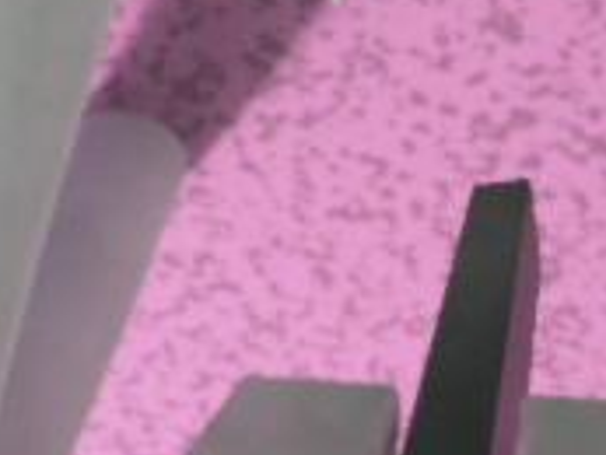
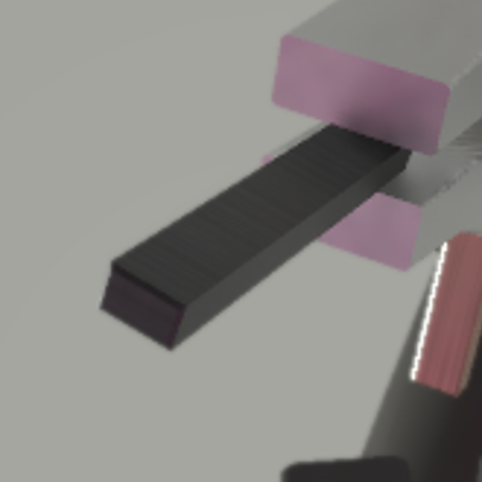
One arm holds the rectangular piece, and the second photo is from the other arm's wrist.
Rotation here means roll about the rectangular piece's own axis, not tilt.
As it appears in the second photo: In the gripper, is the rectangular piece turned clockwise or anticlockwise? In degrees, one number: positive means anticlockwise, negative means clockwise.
-11.3
